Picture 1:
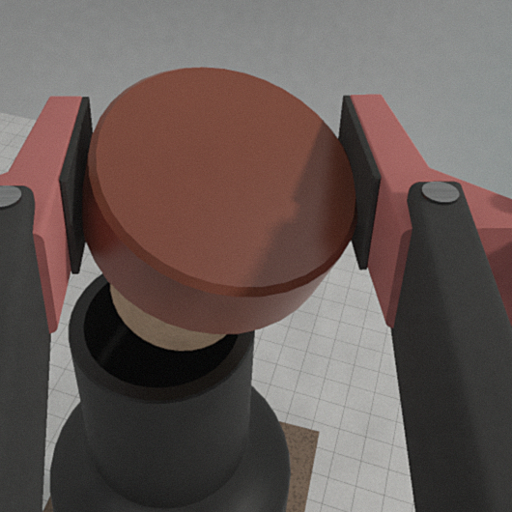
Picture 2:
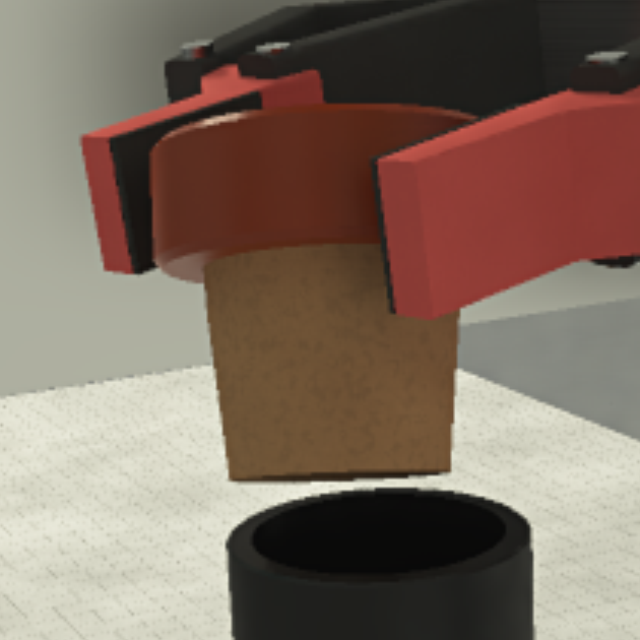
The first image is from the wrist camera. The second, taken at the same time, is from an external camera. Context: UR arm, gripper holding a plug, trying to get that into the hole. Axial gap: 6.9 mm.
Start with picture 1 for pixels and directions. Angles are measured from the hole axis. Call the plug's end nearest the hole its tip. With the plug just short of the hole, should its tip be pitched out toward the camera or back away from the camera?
Out toward the camera
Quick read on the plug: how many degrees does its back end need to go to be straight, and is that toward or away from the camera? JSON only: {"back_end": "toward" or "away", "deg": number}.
{"back_end": "away", "deg": 15}
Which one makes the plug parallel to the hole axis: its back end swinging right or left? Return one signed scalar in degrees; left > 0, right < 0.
+12
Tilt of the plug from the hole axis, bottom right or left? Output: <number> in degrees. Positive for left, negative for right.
+12
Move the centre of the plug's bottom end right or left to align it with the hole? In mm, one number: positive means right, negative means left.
-3
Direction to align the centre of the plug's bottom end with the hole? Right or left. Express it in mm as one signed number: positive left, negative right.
+3
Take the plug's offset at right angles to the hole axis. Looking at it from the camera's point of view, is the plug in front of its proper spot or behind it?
behind
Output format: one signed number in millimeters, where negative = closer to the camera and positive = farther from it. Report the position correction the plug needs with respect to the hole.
-2
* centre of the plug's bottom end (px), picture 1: (178, 285)
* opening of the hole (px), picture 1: (162, 320)
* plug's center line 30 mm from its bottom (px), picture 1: (215, 200)
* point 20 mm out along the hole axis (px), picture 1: (157, 247)
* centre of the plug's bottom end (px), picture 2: (339, 476)
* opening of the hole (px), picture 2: (378, 532)
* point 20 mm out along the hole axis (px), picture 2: (370, 366)
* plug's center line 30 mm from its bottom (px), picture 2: (329, 221)
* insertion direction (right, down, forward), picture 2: [0.05, 0.95, 0.31]
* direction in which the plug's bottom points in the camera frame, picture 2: [0.04, 1.00, -0.02]
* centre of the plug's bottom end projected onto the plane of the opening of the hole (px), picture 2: (342, 532)
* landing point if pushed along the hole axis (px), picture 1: (179, 308)
